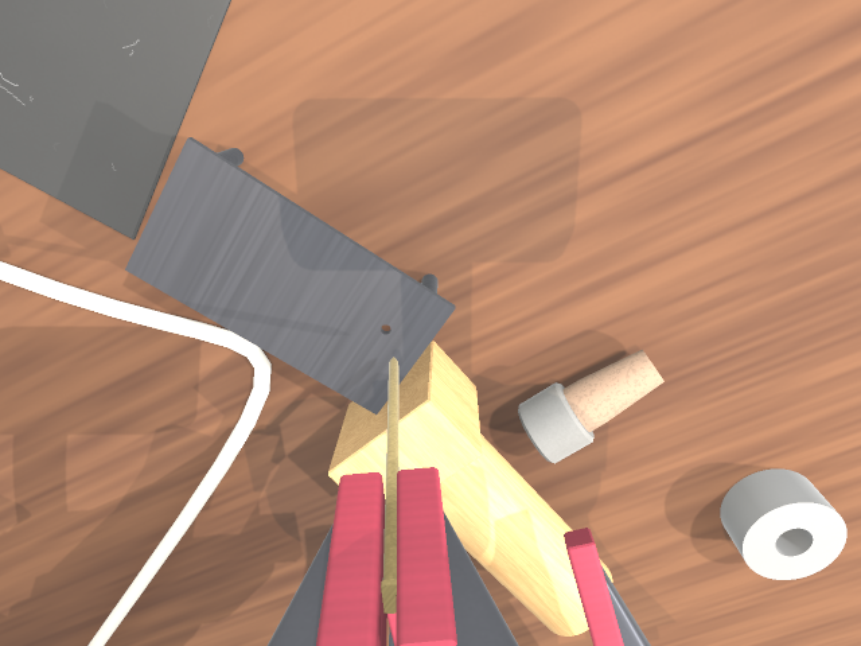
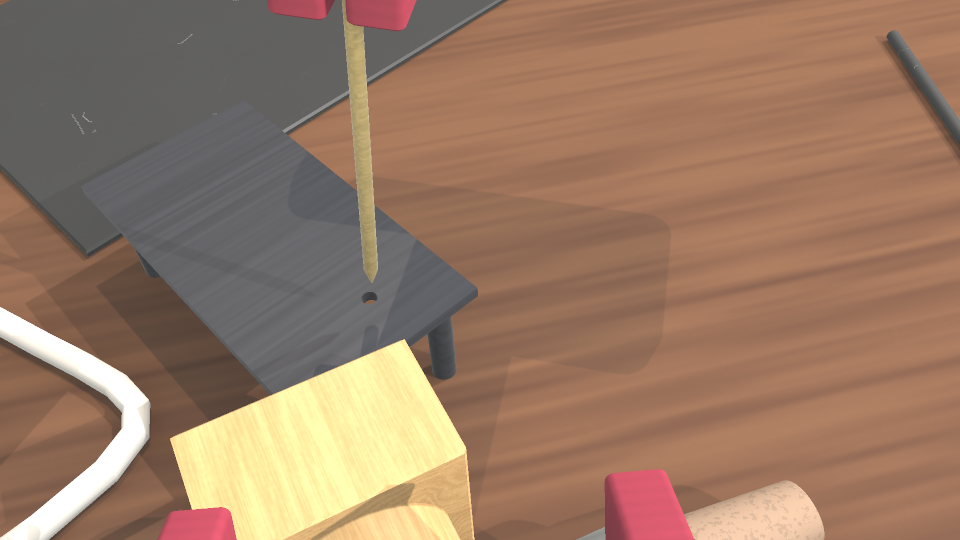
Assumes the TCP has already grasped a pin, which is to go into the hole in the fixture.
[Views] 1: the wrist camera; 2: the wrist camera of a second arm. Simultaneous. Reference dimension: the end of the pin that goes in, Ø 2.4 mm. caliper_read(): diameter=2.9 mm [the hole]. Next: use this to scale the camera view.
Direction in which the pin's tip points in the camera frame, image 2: [-0.05, 0.65, 0.76]
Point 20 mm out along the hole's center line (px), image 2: (353, 221)
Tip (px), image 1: (393, 357)
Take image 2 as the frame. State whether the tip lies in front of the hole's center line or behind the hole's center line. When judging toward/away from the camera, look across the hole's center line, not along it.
In front
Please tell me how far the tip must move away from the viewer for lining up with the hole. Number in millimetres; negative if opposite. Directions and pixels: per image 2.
4.5
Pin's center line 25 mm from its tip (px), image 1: (393, 407)
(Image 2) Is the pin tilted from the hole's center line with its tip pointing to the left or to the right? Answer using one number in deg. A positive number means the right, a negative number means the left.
-4
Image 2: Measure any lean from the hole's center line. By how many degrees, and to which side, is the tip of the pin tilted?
4° to the left
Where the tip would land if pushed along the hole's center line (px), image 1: (396, 341)
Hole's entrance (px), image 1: (385, 329)
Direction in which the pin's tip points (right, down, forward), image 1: [-0.05, -0.38, 0.92]
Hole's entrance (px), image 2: (369, 298)
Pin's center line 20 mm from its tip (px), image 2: (365, 198)
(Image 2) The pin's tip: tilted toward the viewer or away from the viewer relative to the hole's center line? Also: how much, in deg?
2° away
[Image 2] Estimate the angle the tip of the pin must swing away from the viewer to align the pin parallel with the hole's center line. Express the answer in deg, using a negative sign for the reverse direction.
-2
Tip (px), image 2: (371, 282)
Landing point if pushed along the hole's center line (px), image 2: (378, 316)
